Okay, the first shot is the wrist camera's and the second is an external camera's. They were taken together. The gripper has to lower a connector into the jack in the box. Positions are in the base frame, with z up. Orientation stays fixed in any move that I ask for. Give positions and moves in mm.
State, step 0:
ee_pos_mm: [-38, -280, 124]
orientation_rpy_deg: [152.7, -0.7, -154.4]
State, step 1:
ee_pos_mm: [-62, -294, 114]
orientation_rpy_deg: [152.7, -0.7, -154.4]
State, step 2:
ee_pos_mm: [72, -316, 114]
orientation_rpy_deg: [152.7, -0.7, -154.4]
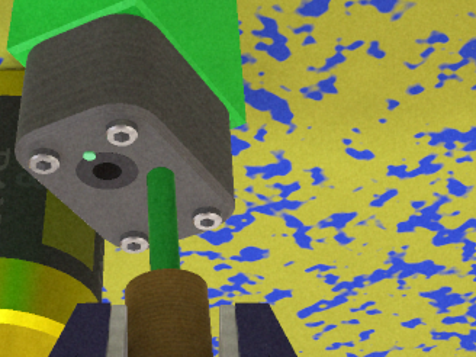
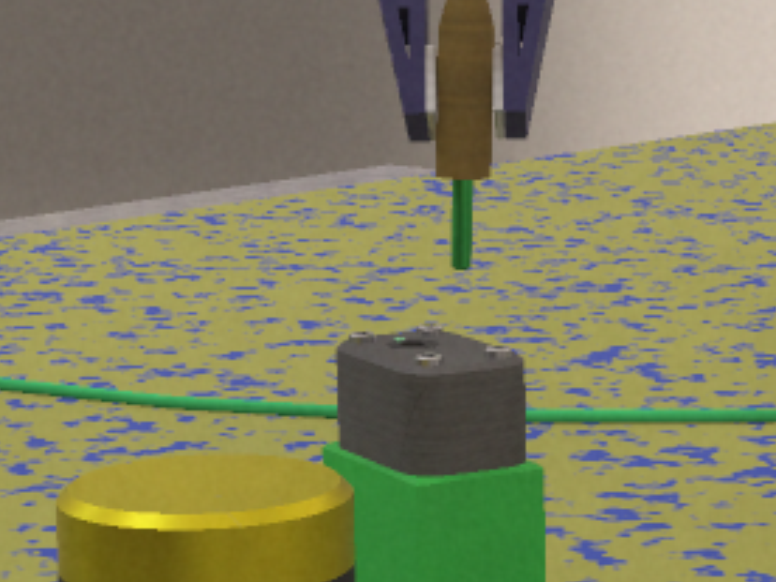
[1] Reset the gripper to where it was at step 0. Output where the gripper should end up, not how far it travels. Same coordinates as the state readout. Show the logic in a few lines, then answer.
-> Now at [72, -316, 114]
Move by [-110, 36, 10]
x: 72 - 110 = -38
y: -316 + 36 = -280
z: 114 + 10 = 124
So: [-38, -280, 124]
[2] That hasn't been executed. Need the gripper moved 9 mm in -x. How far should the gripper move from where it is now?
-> [-9, 0, 0]
